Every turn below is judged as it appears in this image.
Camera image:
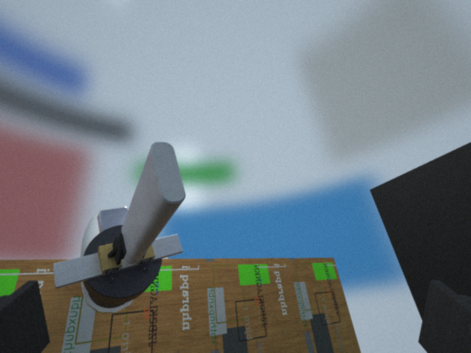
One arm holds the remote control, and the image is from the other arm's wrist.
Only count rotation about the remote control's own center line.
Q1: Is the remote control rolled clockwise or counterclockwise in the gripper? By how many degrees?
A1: Clockwise, 3.6°

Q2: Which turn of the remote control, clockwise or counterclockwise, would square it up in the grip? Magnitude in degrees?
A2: Counterclockwise, 3.6°

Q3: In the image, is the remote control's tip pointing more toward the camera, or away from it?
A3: Toward
